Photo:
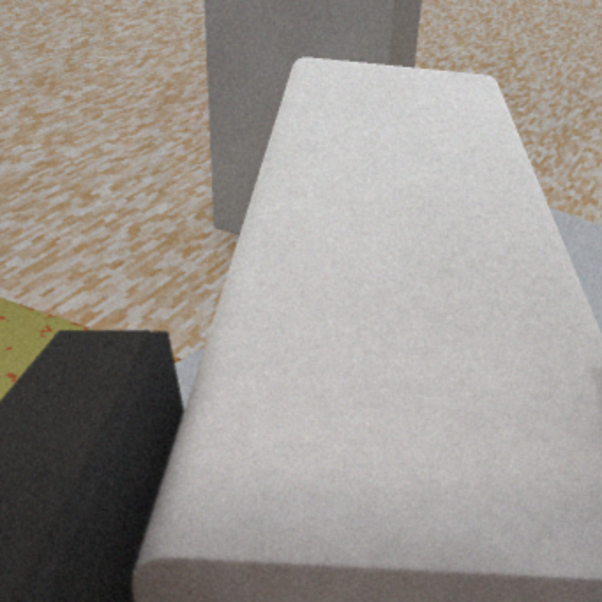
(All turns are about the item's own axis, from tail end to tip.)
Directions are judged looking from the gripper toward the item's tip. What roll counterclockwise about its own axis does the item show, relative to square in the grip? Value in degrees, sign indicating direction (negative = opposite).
-6
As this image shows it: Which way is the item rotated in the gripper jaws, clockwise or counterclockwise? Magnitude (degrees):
6° clockwise
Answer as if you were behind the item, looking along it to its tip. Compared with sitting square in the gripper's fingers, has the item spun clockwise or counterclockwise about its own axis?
Clockwise
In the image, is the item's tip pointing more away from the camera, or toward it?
Away
